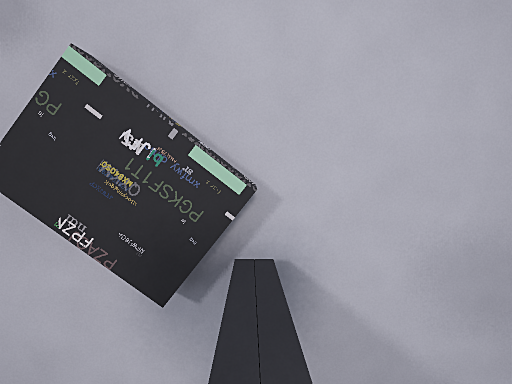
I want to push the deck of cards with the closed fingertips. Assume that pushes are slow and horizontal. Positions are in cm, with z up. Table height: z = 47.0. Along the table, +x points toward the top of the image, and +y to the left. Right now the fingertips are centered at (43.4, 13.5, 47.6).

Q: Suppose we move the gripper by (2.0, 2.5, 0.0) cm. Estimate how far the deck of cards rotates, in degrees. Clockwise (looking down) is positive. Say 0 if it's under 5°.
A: 0

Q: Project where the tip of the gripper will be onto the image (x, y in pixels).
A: (191, 225)
